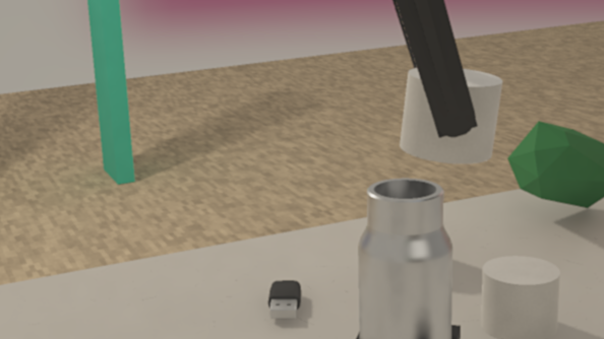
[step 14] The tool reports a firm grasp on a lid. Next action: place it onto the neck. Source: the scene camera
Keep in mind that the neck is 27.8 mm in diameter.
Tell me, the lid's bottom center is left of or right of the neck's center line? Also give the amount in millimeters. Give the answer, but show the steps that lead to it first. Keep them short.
Bottom at (445, 150), neck at (405, 189)
Gap along the axis ≈ 14.2 mm
Pushed straight on, it lands at (444, 187)
Its miss has a component of 39.7 px right
Scale that way ≈ 2.78 px/mm
Offset = 39.7 / 2.78 = 14.3 mm
Answer: right, 14.3 mm
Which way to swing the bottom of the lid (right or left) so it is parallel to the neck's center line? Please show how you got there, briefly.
Bottom at (445, 150)
10 mm back along its center line: (448, 124)
If it were straight, that would be at (445, 124)
The difference has a component of 3.2 px right
At about 2.86 px/mm, that's 3.2 / 2.86 = 1.1 mm
Its back end leans asin(1.1 / 10) = 6° that way, so its bottom points left
Answer: right
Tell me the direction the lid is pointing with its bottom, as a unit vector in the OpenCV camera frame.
[-0.06, 0.95, 0.31]
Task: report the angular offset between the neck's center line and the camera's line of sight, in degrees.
72°
